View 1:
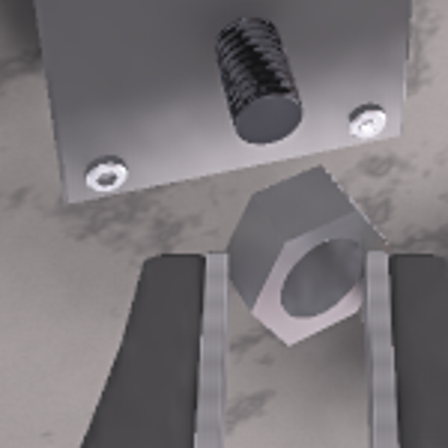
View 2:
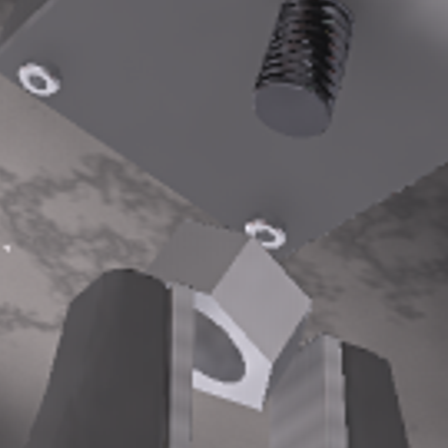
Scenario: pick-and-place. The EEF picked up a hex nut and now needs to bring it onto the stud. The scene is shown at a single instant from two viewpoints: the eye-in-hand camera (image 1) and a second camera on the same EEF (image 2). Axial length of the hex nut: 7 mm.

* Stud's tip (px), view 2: (290, 112)

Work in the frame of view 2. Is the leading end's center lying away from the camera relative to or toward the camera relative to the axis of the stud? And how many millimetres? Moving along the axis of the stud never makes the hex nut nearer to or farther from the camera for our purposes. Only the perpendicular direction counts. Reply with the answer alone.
Away, 3.6 mm

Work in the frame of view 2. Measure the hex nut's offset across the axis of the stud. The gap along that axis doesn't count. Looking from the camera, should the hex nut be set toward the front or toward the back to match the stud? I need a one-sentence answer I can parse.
It should be set toward the front.
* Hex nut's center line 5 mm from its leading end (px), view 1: (312, 264)
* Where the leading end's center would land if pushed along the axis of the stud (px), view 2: (286, 135)
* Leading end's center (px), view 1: (287, 228)
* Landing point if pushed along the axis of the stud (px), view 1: (252, 104)
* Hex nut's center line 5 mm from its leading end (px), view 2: (212, 326)

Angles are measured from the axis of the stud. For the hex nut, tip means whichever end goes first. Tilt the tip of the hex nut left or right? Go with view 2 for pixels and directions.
Left

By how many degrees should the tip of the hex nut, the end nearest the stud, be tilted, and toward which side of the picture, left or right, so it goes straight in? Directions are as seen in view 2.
17° to the left
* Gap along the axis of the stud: 15.6 mm
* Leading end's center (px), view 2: (244, 280)
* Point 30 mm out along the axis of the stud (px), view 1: (346, 386)
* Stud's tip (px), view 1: (269, 121)
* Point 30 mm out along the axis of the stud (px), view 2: (198, 423)

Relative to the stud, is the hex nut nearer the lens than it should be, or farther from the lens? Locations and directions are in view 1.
Nearer

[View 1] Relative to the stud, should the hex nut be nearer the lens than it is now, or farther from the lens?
Farther
